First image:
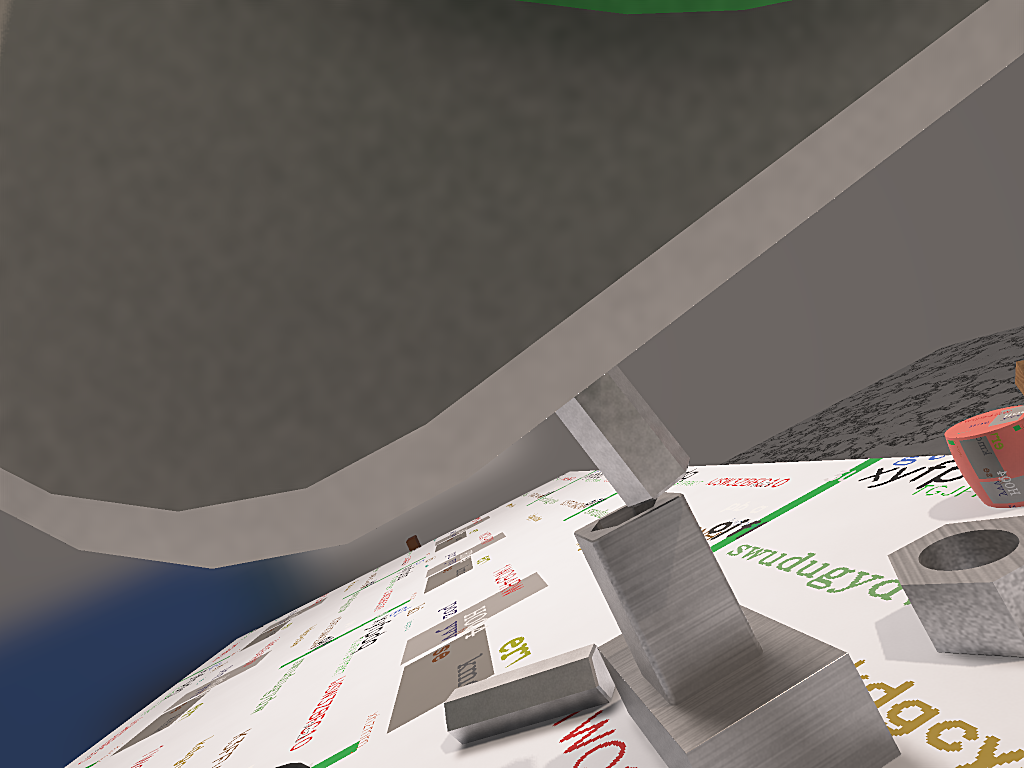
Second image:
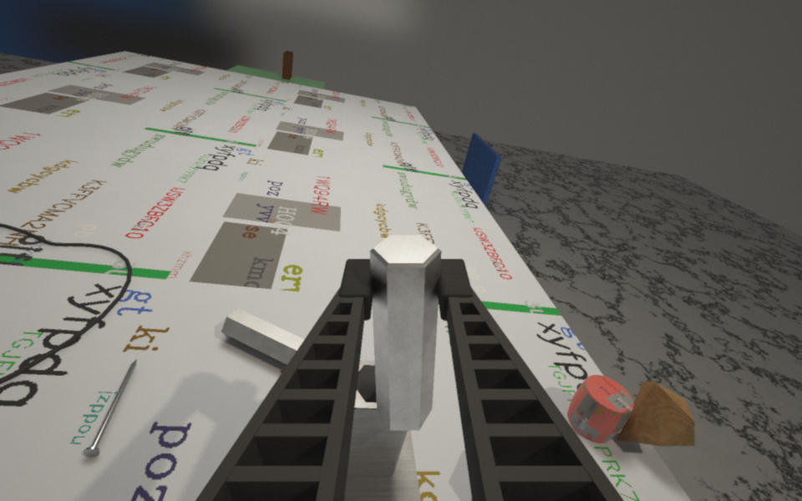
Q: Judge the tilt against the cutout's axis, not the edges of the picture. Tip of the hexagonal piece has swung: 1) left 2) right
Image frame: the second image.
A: 2
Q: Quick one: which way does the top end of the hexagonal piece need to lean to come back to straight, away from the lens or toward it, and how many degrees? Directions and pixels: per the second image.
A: Away from the lens, 3°
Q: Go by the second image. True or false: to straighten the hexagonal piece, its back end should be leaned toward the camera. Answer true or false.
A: false
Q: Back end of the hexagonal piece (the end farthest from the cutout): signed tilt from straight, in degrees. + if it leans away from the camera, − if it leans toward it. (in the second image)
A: -3°
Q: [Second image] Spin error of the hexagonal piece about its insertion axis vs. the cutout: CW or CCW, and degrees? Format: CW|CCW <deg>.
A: CW 7
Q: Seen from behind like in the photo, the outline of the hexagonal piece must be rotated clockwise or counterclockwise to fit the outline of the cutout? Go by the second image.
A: counterclockwise
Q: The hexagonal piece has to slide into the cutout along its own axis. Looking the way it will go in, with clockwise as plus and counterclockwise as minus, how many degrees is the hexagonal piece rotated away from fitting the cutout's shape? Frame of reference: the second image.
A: +7°
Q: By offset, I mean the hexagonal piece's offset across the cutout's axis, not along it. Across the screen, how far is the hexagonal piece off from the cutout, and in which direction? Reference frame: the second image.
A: 13 mm to the right
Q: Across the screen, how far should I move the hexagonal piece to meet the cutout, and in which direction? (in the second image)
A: 13 mm to the left
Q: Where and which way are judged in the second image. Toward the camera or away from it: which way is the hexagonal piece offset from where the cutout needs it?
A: Toward
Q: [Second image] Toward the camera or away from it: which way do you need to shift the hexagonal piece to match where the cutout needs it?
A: Away
